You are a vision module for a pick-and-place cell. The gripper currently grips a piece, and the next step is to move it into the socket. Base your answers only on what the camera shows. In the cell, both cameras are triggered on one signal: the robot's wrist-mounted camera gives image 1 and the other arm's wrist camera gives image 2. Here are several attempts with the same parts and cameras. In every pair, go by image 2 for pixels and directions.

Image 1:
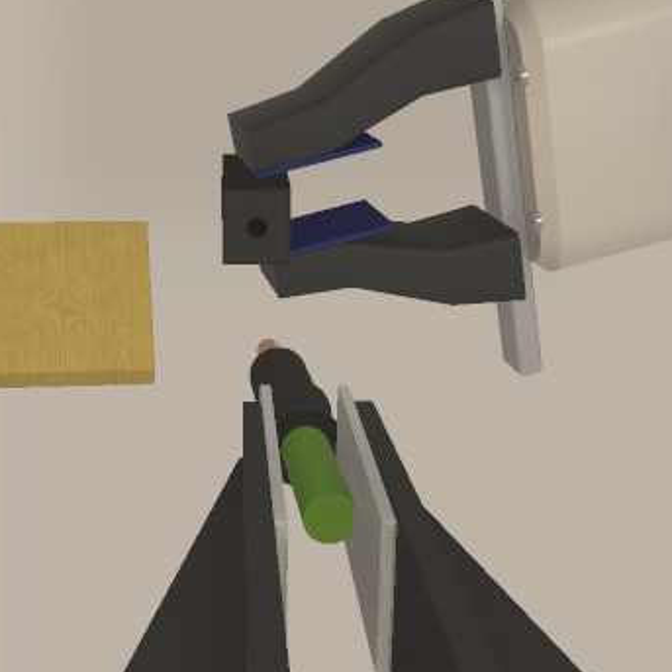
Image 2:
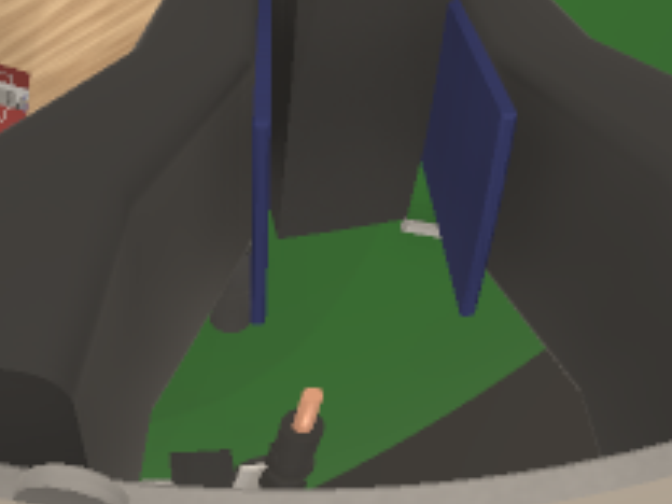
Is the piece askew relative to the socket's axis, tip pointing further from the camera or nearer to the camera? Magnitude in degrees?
5° further

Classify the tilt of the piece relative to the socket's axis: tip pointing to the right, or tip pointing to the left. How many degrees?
3° right

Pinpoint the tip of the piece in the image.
(313, 394)

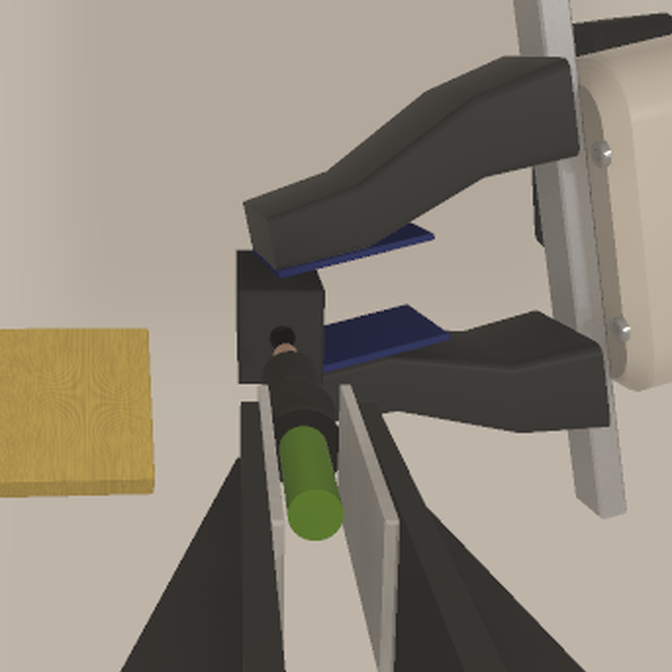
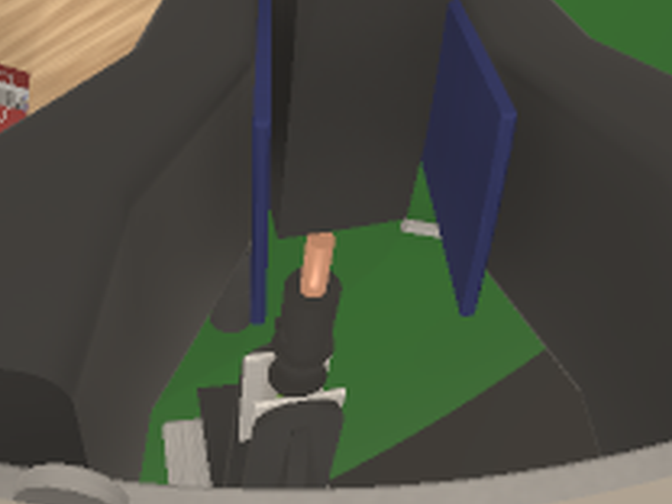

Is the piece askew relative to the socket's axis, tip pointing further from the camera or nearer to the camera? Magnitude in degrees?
0°

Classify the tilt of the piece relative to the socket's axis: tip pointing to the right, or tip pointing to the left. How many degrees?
0°

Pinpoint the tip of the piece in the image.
(320, 238)

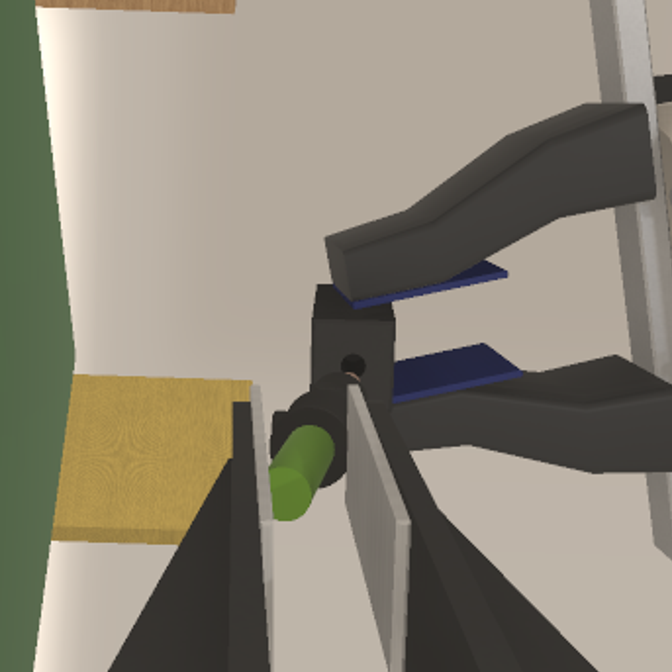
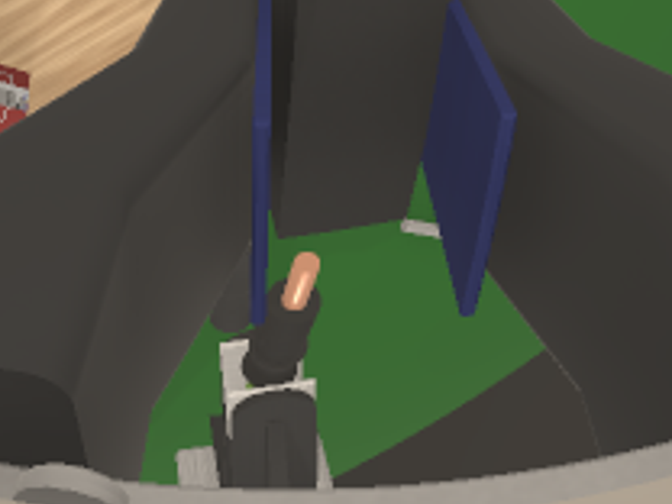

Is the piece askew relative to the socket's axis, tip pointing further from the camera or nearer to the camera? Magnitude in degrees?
5° nearer

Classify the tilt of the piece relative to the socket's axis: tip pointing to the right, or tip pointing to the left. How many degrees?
5° right

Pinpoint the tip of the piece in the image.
(307, 262)

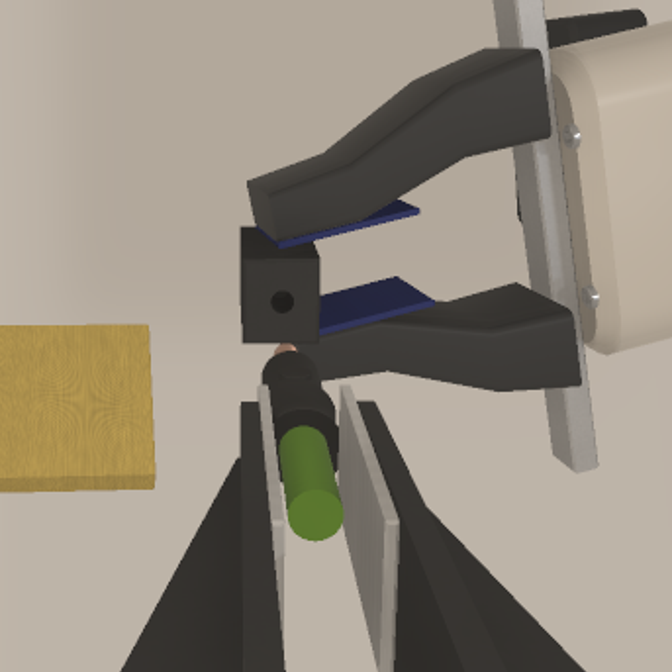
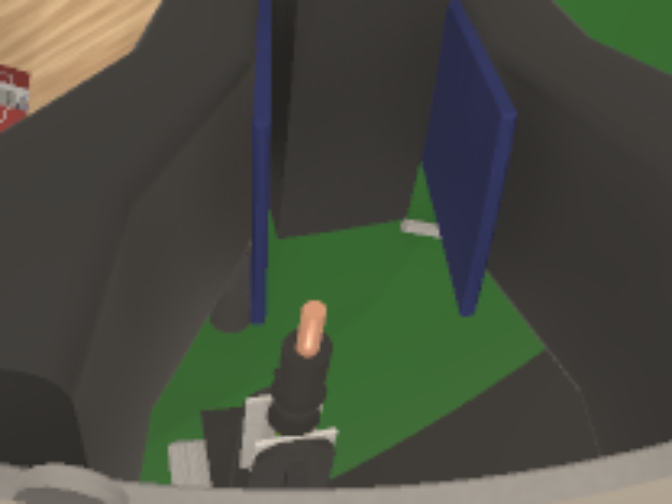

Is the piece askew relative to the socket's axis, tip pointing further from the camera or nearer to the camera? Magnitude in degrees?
0°

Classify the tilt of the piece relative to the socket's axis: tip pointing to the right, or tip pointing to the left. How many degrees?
0°

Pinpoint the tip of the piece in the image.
(314, 309)
